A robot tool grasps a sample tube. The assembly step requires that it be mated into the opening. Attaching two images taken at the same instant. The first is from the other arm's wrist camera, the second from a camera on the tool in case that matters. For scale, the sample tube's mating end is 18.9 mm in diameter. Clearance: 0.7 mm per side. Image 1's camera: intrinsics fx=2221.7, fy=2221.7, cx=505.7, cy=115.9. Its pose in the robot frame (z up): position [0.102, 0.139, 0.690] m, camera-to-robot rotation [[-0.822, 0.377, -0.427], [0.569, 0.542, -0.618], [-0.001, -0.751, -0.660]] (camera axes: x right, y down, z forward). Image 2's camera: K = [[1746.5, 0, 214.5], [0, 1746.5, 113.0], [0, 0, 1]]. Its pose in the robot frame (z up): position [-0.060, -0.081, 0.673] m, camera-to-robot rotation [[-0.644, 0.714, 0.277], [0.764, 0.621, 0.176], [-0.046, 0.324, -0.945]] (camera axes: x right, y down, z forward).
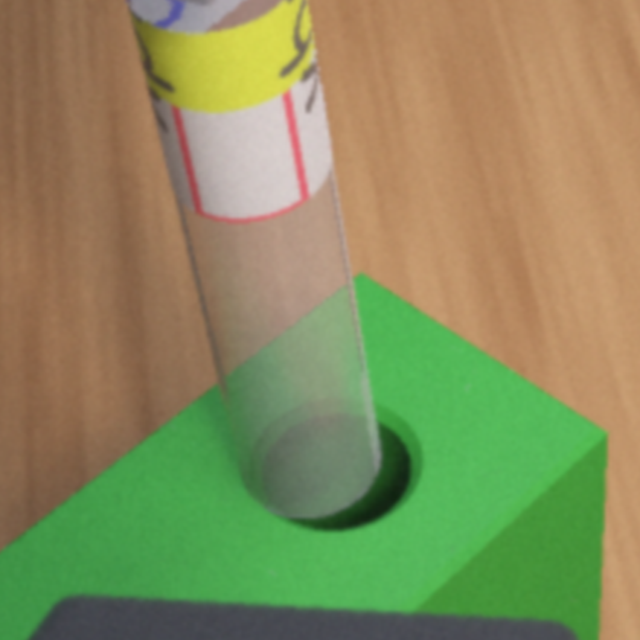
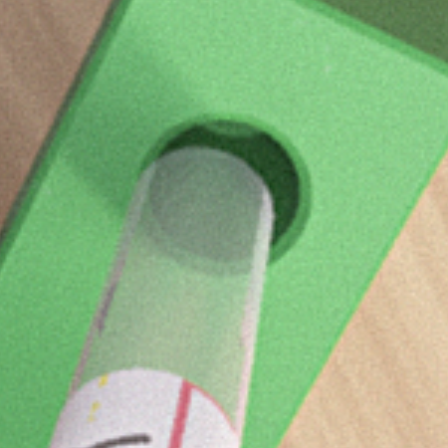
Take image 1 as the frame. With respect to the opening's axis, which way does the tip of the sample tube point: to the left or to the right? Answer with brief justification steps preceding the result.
Tip at [311, 464]
50 mm back along its center line: [258, 205]
If it were straight, that would be at [286, 192]
The difference has a component of 28.2 px to the left
At about 8.5 px/mm, that's 28.2 / 8.5 = 3.3 mm
Its rear end leans asin(3.3 / 50) = 4° that way, so its tip points to the right
Answer: right
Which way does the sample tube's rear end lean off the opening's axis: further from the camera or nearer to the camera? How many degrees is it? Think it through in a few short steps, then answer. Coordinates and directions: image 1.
Tip at [311, 464]
50 mm back along its center line: [258, 205]
If it were straight, that would be at [286, 192]
The difference has a component of 10.3 px nearer to the camera
At about 5.78 px/mm, that's 10.3 / 5.78 = 1.8 mm
Its rear end leans asin(1.8 / 50) = 2° that way, so its tip points further from the camera
Answer: 2 deg nearer
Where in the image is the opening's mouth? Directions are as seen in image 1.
[336, 463]
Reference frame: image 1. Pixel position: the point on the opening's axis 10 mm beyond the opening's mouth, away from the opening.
[332, 413]
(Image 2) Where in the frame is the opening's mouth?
[224, 195]
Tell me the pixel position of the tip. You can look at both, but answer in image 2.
[201, 209]
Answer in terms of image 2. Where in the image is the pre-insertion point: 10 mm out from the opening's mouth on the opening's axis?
[220, 224]
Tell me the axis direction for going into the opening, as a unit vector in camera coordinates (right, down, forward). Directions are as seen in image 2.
[0.05, -0.32, 0.94]
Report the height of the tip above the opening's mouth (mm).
0.8
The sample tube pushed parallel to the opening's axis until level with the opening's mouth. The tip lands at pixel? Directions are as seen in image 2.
[202, 207]
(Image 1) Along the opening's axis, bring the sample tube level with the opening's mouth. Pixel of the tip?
[311, 468]
